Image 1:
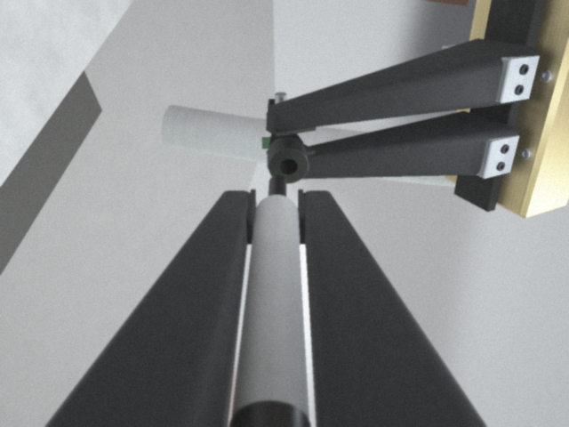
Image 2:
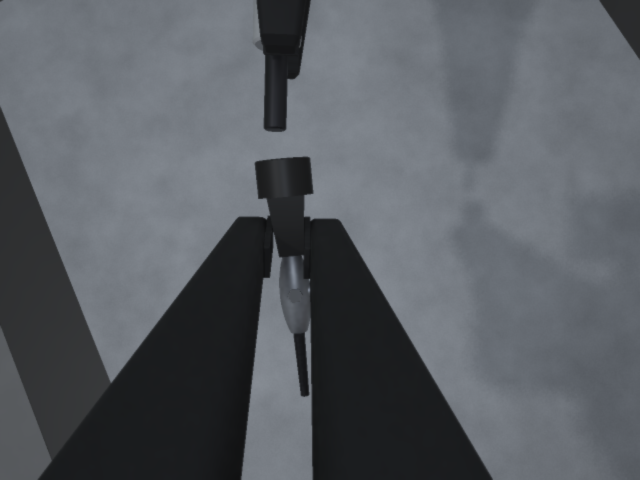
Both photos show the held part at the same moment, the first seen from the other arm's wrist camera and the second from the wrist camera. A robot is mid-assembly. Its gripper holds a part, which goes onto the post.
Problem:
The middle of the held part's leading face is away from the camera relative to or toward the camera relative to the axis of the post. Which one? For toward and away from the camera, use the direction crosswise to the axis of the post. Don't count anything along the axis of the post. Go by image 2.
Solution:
toward

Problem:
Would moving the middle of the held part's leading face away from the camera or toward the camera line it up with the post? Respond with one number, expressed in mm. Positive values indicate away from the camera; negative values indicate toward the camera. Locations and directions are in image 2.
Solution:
4

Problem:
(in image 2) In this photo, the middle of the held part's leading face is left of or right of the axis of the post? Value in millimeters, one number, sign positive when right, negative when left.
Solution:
2

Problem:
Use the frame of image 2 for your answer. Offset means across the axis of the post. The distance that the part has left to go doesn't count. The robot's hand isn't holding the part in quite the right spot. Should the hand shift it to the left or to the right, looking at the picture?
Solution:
It should shift it to the left.

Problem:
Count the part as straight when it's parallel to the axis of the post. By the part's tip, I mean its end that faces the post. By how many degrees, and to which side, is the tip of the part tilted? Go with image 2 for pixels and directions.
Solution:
7° to the left

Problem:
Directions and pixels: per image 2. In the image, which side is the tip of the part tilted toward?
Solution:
Left

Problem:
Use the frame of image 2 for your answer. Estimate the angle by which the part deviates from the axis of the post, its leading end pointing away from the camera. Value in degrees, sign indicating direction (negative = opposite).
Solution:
-5

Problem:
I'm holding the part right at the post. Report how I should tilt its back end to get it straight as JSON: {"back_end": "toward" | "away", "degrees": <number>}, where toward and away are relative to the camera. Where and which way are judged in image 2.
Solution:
{"back_end": "toward", "degrees": 5}
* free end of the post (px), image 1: x=277, y=182
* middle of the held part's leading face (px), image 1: x=288, y=167
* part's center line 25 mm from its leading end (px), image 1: x=282, y=134
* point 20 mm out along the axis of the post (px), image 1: x=278, y=159
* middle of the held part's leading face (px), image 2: x=282, y=159
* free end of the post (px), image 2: x=274, y=130
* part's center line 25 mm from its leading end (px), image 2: x=292, y=261
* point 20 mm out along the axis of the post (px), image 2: x=273, y=210
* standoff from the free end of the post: 8 mm
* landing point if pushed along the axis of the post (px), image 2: x=283, y=127
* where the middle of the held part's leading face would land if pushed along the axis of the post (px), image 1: x=288, y=176
